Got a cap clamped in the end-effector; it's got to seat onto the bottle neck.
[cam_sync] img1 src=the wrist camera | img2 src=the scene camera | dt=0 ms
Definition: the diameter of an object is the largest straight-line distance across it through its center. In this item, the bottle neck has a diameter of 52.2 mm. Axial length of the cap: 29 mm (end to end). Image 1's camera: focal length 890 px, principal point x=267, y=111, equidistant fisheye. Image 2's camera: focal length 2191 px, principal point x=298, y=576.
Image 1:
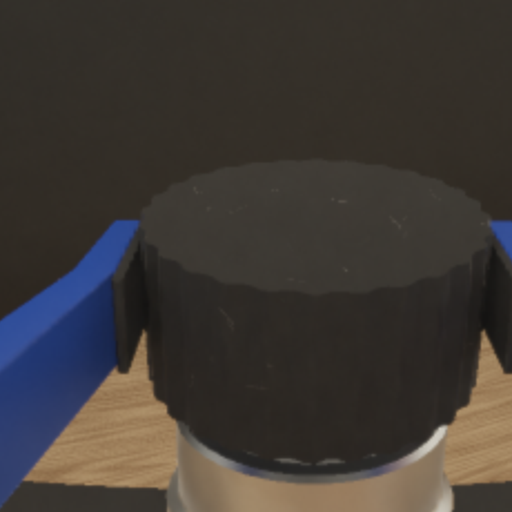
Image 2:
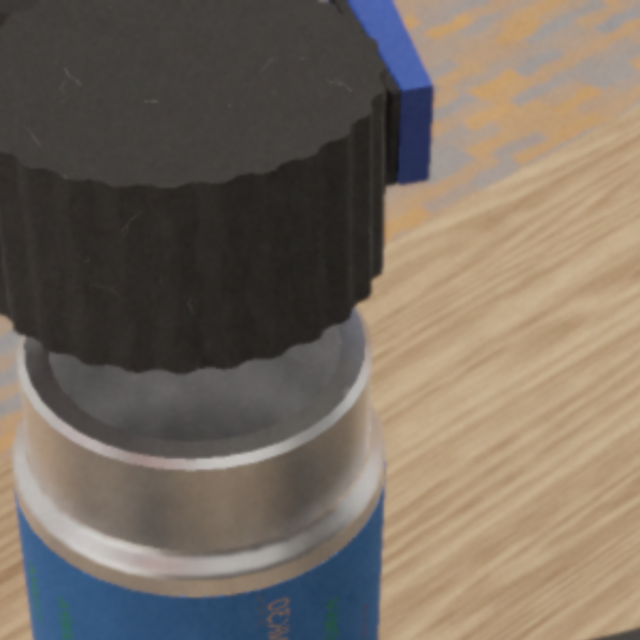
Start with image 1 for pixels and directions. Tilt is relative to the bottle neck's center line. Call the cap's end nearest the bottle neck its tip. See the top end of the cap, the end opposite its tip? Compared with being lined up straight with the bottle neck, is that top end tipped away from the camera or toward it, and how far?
Toward the camera, 5 degrees.
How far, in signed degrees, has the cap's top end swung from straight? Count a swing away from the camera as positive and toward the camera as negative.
-5°
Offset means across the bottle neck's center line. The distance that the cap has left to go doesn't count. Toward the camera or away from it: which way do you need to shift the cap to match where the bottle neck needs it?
Away
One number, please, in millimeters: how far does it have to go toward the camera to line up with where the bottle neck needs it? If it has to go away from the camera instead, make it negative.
-6 mm
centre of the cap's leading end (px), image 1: x=312, y=364
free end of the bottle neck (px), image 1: x=312, y=403
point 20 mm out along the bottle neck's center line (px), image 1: x=314, y=308
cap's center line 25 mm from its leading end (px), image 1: x=315, y=236
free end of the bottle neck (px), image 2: x=194, y=342
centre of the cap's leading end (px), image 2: x=182, y=253
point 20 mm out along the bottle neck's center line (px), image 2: x=190, y=232
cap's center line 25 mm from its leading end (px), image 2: x=172, y=99
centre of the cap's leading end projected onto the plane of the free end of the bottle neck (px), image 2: x=185, y=316
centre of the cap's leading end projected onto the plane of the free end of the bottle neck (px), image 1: x=311, y=419
